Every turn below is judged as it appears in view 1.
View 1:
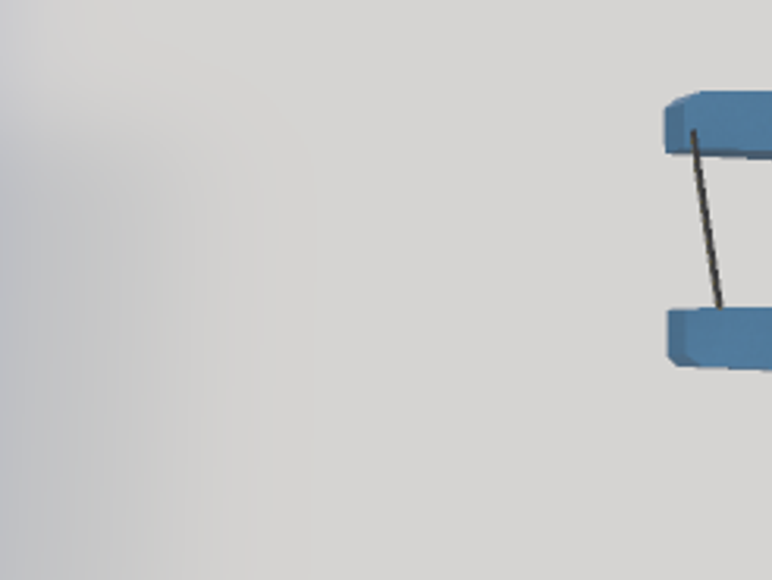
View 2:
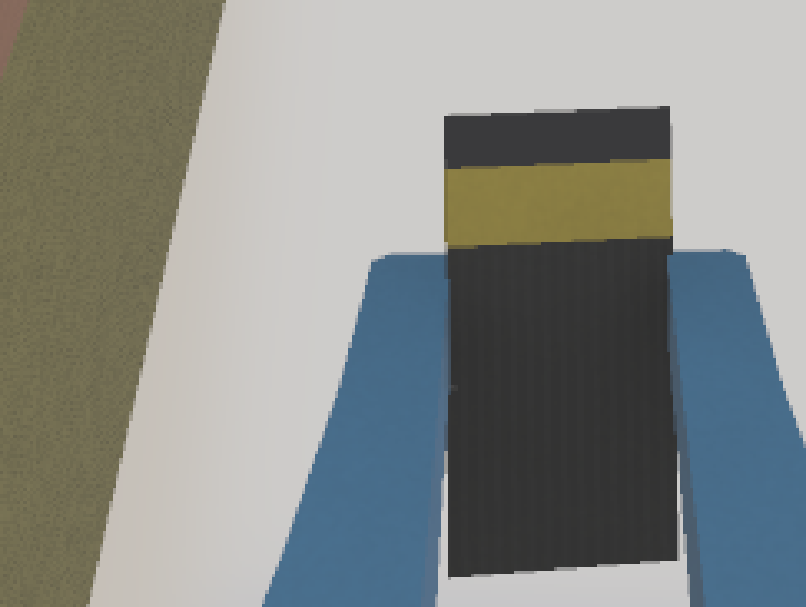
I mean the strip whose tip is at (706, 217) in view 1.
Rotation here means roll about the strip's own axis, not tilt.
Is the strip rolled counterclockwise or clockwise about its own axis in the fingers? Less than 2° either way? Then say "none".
Counterclockwise
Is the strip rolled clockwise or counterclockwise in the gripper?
Counterclockwise
